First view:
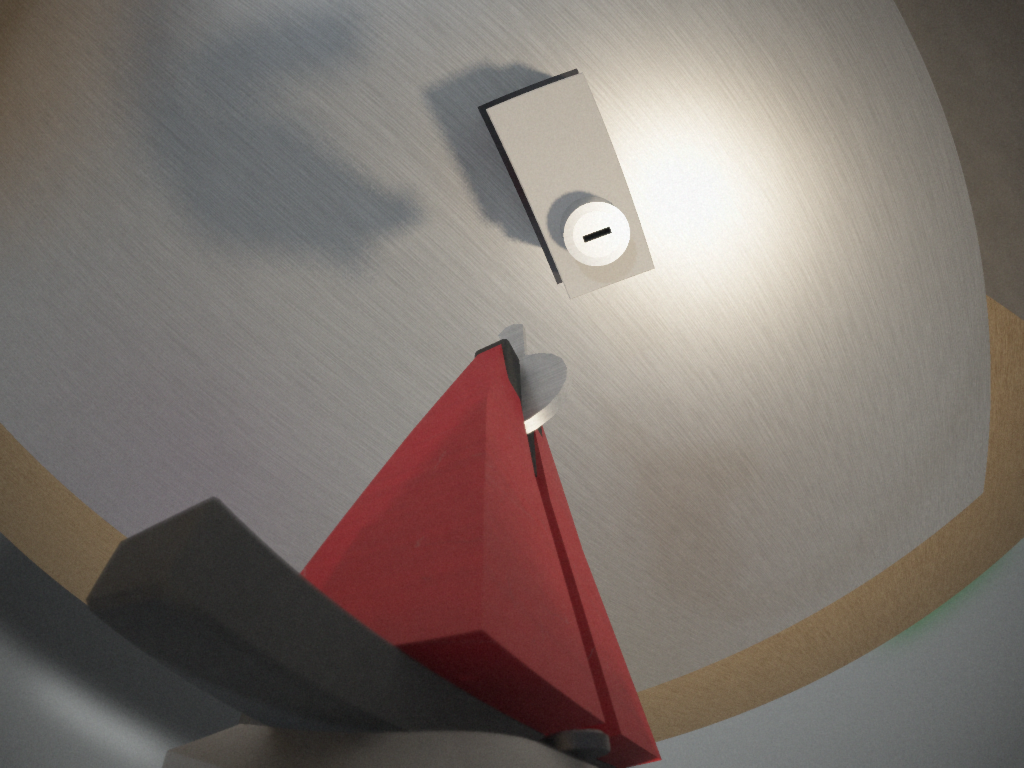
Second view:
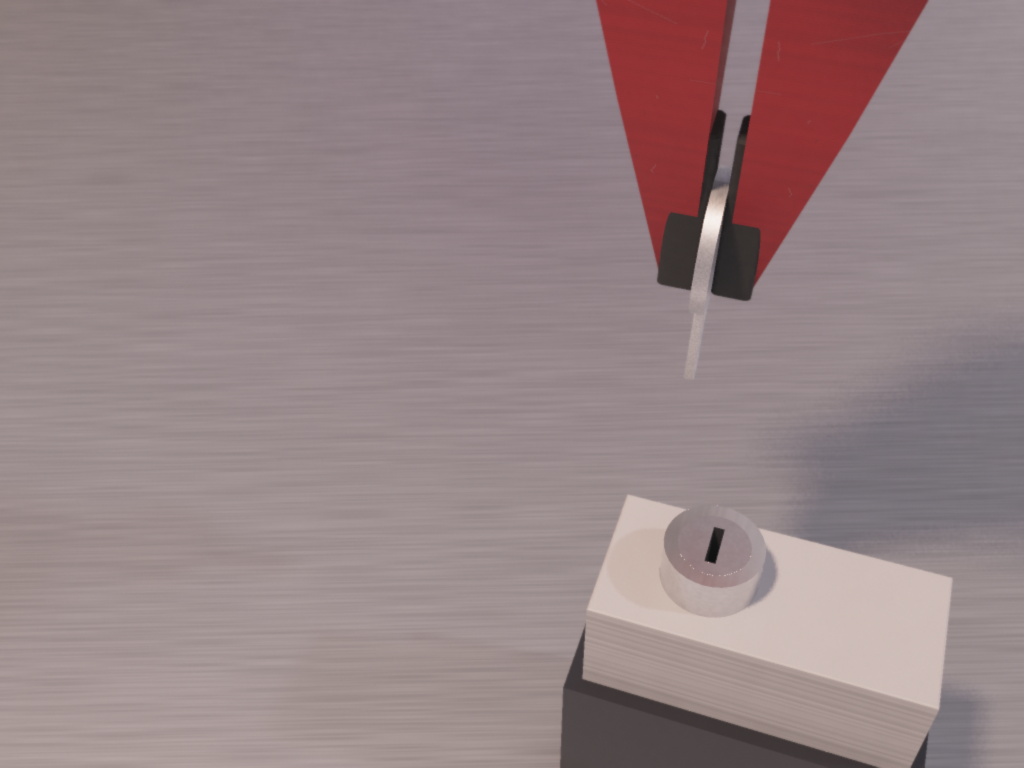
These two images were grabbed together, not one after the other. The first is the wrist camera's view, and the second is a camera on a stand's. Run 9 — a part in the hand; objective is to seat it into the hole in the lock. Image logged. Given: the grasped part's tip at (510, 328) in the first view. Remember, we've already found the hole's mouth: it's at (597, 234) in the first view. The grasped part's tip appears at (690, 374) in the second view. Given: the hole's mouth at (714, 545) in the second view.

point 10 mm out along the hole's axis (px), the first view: (603, 243)
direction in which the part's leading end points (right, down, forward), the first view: [0.00, -0.54, 0.84]
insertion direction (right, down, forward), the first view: [0.01, -0.56, 0.83]
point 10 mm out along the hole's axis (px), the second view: (720, 513)
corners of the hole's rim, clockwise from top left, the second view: (713, 526), (725, 529), (715, 564), (704, 561)
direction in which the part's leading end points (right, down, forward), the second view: [0.00, 0.68, 0.73]
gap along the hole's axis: 11 mm
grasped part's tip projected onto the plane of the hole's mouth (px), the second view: (685, 409)
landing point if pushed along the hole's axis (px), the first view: (510, 313)
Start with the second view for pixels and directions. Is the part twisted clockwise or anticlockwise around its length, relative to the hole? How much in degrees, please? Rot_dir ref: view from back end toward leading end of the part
3° anticlockwise
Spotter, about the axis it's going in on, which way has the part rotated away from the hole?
Counterclockwise
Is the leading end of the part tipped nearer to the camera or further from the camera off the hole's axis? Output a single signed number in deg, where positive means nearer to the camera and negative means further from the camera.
-1
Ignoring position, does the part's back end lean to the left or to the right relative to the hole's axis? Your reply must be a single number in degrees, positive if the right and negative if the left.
1
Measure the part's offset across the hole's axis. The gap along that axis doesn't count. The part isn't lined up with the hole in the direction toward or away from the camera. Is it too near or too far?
Too far
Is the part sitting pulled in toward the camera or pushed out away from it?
Pushed out away from the camera, 35 mm.
